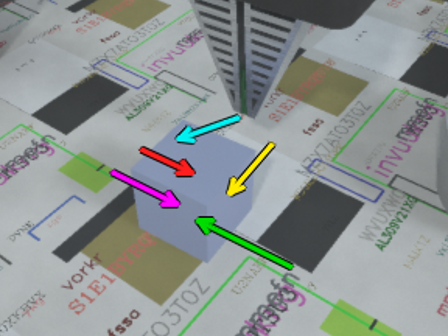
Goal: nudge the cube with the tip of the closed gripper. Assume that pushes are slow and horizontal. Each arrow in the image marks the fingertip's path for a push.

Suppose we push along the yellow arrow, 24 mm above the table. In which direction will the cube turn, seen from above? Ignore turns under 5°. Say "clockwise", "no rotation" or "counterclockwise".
clockwise
